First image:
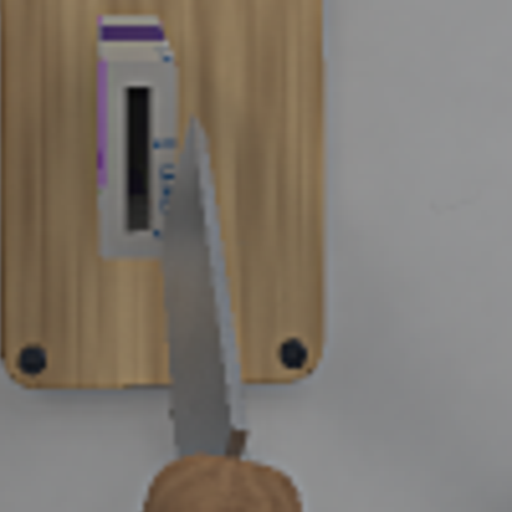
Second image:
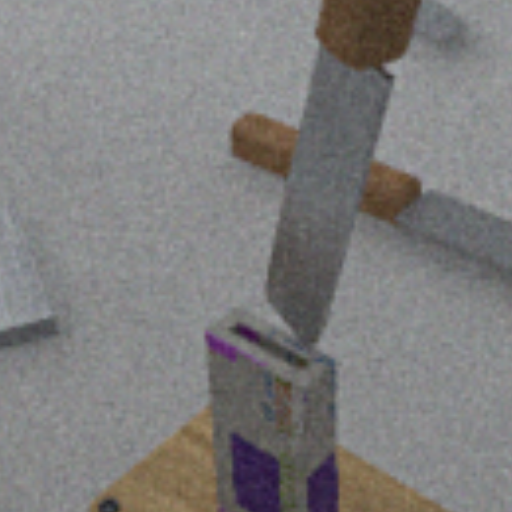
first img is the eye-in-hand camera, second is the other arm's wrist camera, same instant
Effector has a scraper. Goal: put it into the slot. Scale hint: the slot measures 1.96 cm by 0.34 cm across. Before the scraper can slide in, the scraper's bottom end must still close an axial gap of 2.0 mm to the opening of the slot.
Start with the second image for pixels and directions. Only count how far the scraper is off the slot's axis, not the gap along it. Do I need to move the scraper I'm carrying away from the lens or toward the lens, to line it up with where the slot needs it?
I need to move it toward the lens.

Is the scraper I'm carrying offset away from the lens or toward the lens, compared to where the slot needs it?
It's offset away from the lens.

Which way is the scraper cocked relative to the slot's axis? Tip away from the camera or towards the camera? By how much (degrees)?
10° away

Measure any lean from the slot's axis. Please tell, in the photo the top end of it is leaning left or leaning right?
right

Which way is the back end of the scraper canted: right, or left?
It's canted right.

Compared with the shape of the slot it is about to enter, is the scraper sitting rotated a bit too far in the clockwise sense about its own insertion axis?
Yes

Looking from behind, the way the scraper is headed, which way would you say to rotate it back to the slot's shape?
Counterclockwise.
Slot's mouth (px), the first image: (138, 159)
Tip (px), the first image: (180, 166)
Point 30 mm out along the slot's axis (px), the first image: (146, 207)
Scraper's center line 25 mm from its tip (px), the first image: (190, 257)
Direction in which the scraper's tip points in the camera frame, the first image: [-0.06, -0.27, 0.96]
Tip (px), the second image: (289, 325)
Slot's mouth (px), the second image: (269, 346)
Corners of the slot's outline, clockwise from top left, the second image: (227, 330), (238, 321), (312, 362), (301, 371)
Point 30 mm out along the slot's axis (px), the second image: (263, 225)
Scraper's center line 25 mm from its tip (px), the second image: (310, 241)
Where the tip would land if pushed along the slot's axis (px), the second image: (289, 332)
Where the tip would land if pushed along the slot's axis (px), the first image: (179, 163)

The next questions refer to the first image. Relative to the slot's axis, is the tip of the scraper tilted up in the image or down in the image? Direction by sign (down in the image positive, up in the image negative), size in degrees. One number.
-15

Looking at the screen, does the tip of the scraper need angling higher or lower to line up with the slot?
Lower
